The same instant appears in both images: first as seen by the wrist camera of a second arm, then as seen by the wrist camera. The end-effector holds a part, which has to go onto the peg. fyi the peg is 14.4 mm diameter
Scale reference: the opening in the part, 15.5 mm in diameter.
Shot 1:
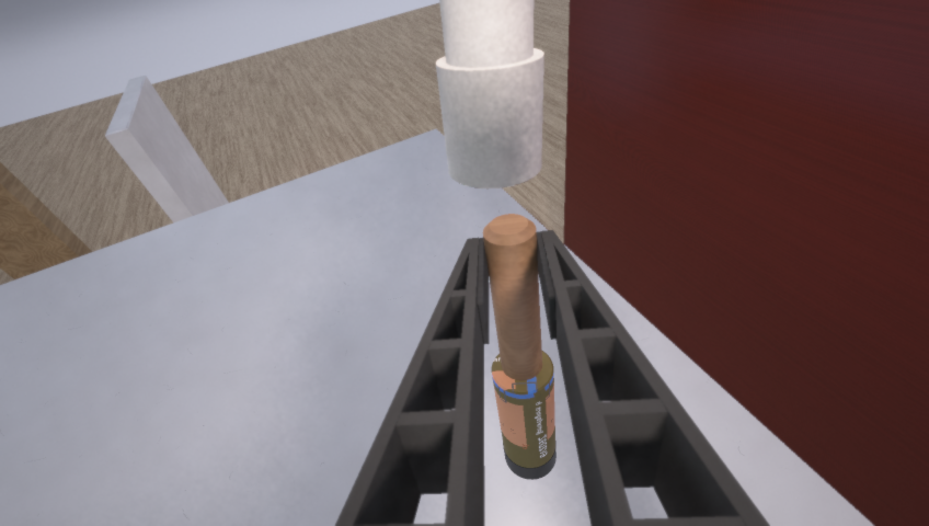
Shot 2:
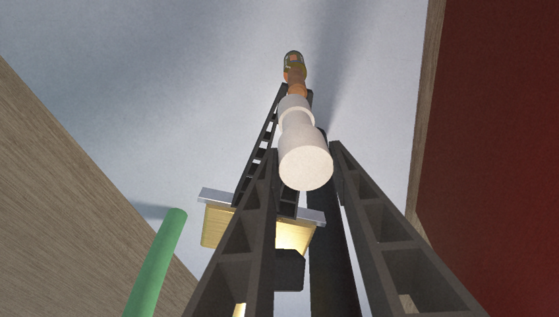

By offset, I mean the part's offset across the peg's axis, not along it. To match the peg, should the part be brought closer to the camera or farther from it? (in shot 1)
Farther
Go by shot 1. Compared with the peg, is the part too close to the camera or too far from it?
Too close
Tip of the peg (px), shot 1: x=508, y=223
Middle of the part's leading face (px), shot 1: x=494, y=168
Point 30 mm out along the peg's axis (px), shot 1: x=497, y=110
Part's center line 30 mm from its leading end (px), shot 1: x=487, y=19
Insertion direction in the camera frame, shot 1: [0.14, 0.79, 0.60]
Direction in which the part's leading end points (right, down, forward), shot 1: [0.09, 0.80, 0.60]
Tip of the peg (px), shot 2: x=297, y=94
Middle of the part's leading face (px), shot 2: x=293, y=109
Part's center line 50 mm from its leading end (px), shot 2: x=301, y=145
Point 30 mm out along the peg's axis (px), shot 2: x=299, y=109
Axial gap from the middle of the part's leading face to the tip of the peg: 18.5 mm
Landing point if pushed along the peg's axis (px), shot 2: x=292, y=100
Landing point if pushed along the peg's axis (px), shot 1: x=501, y=234
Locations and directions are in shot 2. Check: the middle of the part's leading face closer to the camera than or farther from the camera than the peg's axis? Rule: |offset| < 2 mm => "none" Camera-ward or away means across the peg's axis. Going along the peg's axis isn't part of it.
Farther
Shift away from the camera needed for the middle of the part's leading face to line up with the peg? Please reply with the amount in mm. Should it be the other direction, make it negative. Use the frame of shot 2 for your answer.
-3.8
